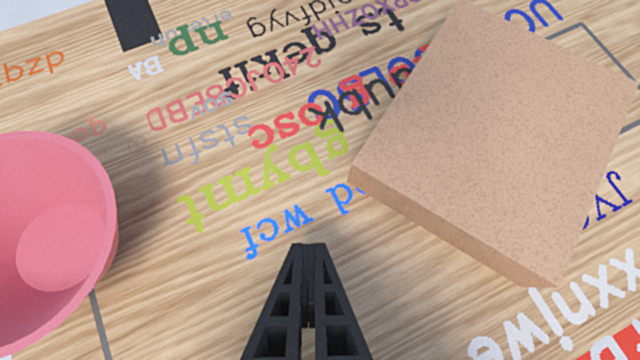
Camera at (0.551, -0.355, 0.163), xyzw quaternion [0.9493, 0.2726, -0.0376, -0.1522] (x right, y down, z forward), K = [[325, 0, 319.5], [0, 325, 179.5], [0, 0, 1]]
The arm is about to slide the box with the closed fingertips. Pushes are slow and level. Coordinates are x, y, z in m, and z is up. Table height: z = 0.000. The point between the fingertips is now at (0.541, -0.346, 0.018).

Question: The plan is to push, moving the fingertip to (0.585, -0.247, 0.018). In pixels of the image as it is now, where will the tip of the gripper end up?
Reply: (489, 130)

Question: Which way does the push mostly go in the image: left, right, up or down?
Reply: right

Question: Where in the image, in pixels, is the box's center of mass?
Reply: (488, 133)

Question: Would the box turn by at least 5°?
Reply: No.

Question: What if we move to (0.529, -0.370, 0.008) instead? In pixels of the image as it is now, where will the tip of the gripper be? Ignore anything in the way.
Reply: (257, 288)

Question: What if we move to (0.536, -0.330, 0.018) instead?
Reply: (318, 219)

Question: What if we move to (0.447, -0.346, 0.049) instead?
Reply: (104, 117)
